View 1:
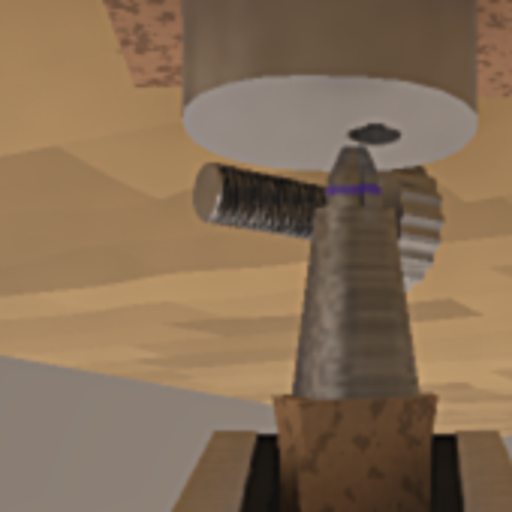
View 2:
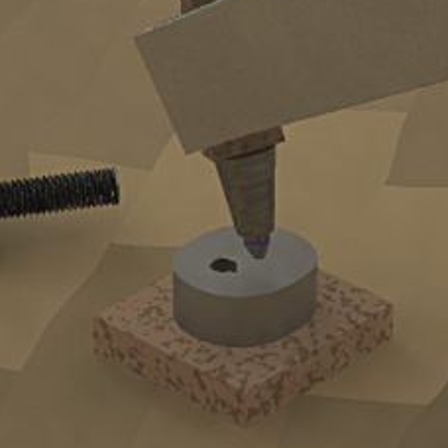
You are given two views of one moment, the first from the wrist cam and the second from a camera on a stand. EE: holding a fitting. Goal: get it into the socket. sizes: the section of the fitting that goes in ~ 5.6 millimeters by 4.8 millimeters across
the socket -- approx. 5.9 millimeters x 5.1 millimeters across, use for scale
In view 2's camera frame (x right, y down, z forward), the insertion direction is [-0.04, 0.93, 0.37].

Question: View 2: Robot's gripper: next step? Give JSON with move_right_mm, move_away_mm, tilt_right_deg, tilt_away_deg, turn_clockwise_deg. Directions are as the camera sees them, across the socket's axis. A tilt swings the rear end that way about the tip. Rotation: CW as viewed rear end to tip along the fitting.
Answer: {"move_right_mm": -6.6, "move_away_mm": 3.1, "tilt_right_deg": 8, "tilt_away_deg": -6, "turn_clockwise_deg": -24}
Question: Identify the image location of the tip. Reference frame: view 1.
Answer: [354, 147]
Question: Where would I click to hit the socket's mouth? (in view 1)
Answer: [374, 136]
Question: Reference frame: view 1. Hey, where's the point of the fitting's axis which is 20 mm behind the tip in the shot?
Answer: [355, 380]
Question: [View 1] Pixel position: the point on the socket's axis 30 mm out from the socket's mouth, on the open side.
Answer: [375, 459]
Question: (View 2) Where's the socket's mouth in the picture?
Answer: [223, 264]
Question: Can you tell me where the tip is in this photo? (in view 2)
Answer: [259, 256]
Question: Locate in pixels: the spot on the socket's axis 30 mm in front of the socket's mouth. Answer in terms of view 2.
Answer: [223, 116]
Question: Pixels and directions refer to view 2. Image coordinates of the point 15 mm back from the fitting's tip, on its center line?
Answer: [248, 179]
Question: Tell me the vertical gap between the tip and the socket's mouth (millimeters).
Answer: 3.3
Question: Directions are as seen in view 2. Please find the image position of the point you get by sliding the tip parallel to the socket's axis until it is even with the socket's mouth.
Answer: [259, 272]
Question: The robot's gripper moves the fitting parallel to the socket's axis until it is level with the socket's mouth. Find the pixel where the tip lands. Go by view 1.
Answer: [354, 108]
